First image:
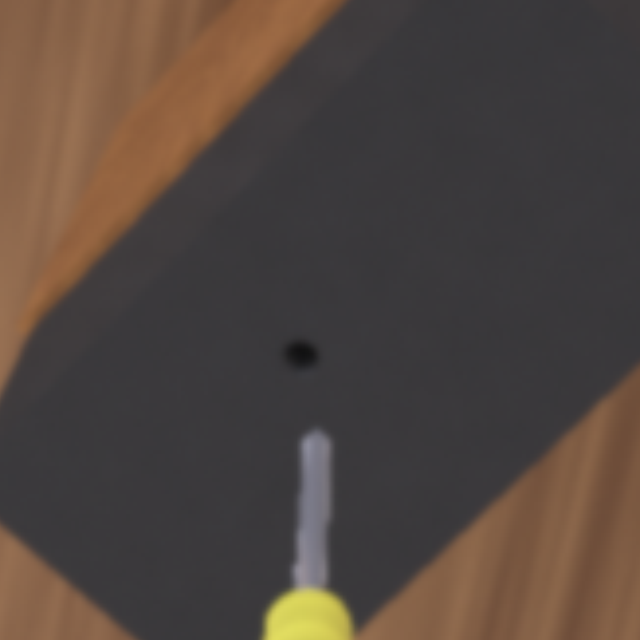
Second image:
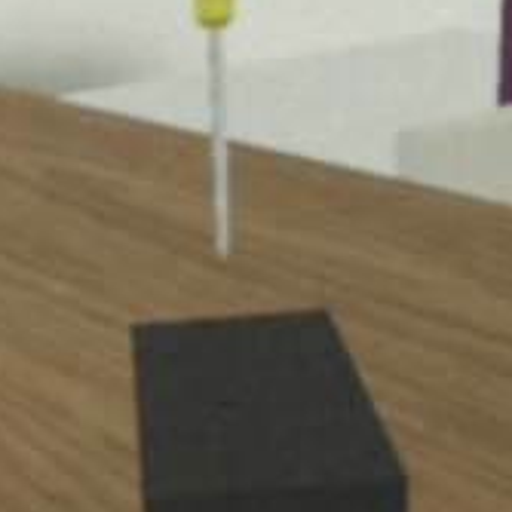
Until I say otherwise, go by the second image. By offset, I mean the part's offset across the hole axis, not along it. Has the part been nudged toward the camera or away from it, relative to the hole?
Away from it
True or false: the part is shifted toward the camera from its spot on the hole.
False
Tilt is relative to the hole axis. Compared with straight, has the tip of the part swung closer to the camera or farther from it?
closer
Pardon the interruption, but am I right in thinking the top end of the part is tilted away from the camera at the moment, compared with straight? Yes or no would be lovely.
Yes
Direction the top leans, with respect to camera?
Away from the camera.
